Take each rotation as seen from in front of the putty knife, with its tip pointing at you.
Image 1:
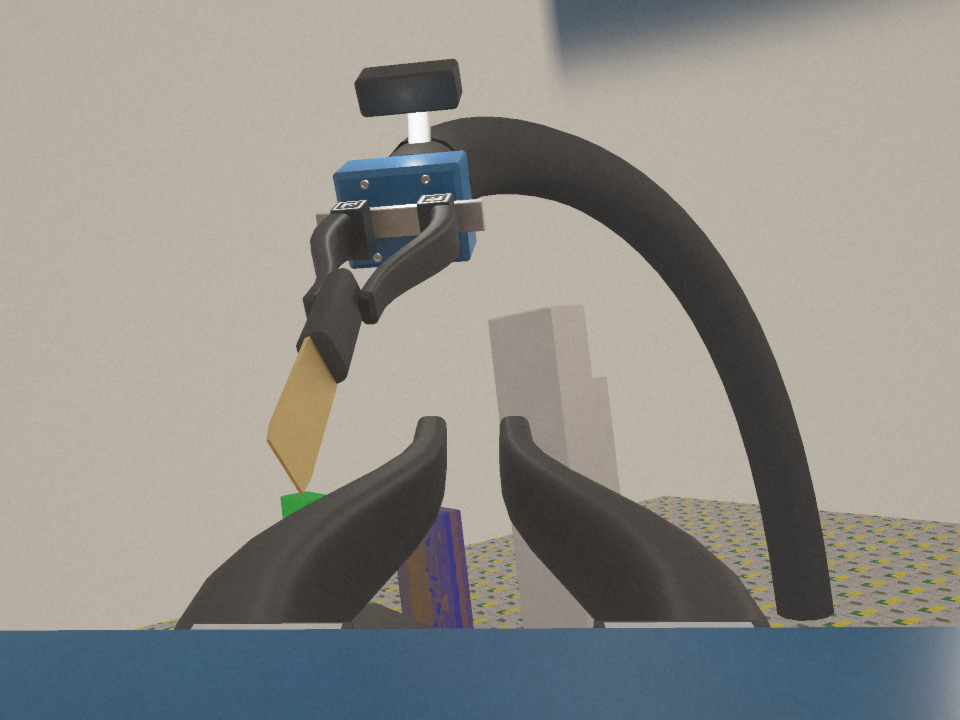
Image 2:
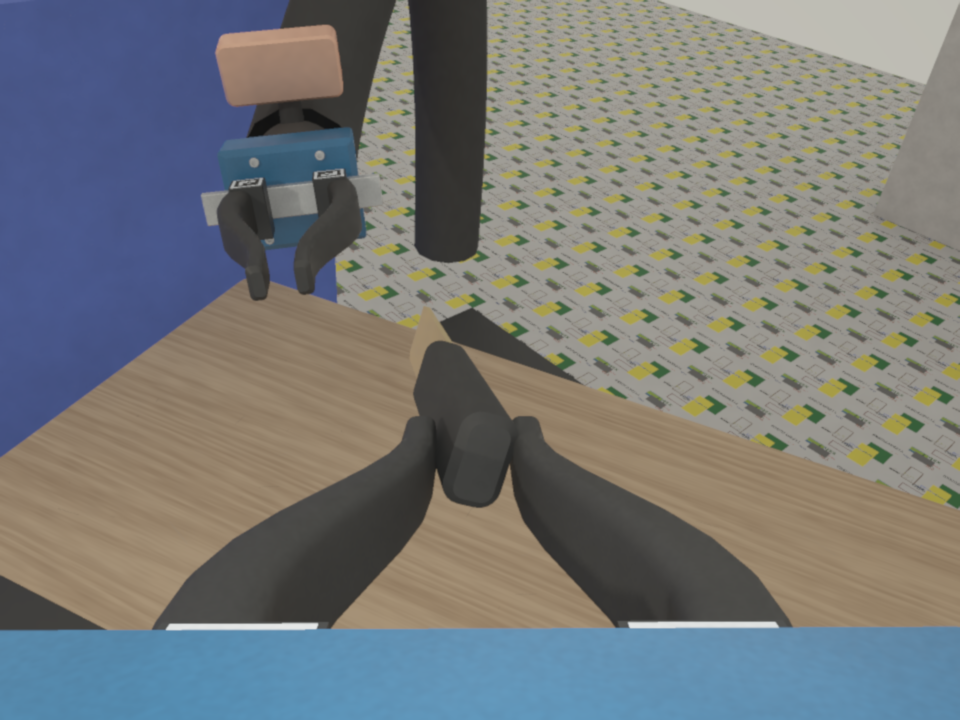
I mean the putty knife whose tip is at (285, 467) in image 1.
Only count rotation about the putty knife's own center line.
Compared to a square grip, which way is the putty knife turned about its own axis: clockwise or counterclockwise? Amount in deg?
17 degrees counterclockwise
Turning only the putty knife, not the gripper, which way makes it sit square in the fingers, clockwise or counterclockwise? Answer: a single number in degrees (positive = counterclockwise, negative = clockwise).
-17
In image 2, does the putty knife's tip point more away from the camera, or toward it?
Away
